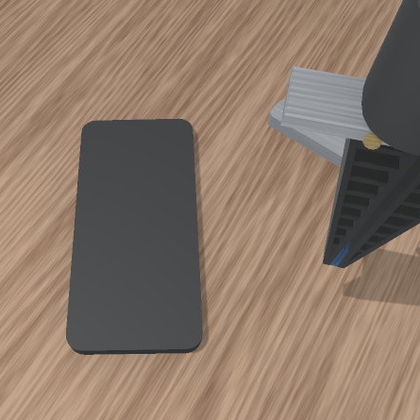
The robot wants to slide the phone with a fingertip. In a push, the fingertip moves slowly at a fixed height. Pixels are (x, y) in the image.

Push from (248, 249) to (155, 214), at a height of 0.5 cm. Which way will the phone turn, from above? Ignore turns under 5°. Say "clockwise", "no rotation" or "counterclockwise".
counterclockwise
